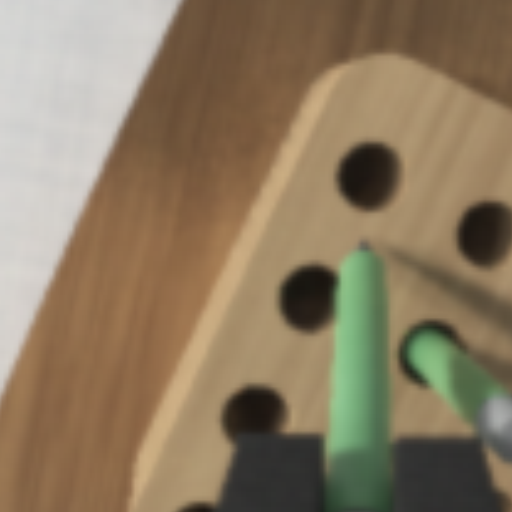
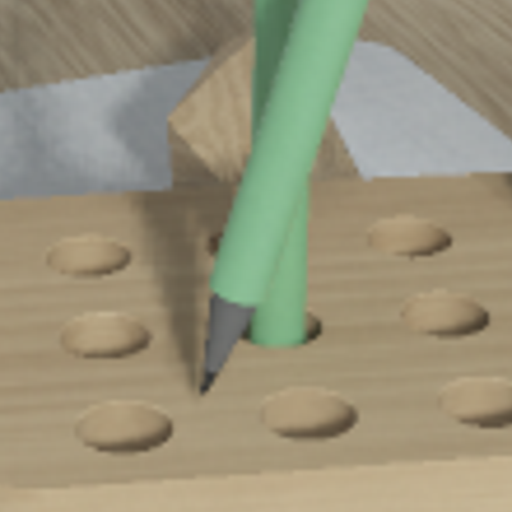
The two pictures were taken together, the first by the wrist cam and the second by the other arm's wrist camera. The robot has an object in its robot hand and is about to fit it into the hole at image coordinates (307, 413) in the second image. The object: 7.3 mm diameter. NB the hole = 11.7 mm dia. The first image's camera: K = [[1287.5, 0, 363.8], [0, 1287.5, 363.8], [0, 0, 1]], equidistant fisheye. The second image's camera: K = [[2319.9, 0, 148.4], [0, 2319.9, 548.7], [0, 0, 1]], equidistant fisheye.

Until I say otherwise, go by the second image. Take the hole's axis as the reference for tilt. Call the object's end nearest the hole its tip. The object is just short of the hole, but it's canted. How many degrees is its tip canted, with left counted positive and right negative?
+15.9°
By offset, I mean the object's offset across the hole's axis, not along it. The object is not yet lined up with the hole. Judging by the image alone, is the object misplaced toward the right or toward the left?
Toward the left
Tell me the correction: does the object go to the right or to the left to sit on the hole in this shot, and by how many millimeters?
To the right, 12.7 millimeters
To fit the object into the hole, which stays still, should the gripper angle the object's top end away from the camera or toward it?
Angle the top end 1.6 degrees toward the camera.
